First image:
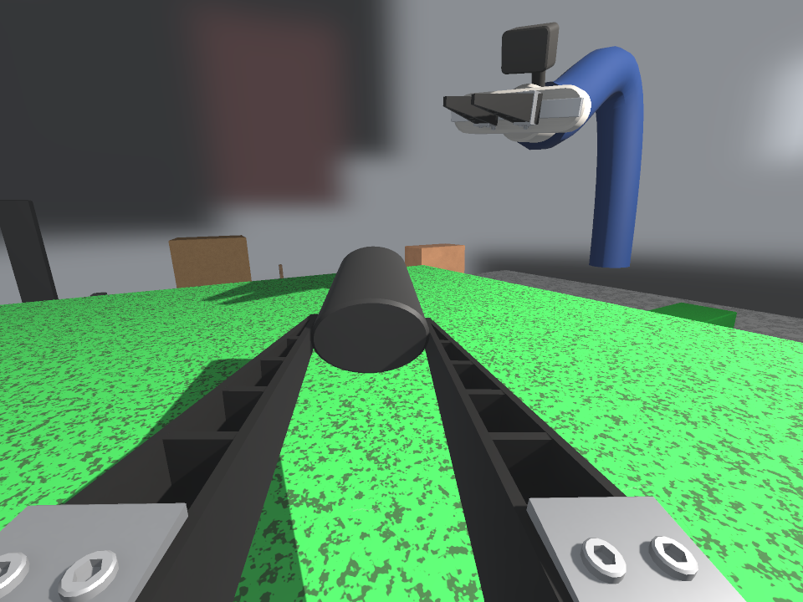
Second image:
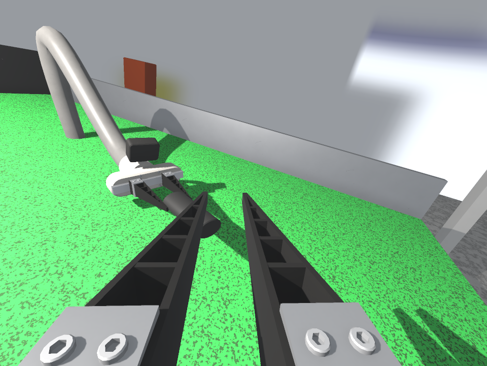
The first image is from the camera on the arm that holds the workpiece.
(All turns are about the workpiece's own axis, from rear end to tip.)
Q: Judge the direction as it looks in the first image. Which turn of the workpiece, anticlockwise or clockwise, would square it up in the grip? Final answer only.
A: Clockwise

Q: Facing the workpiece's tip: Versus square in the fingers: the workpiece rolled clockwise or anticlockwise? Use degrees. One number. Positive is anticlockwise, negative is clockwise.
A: -4
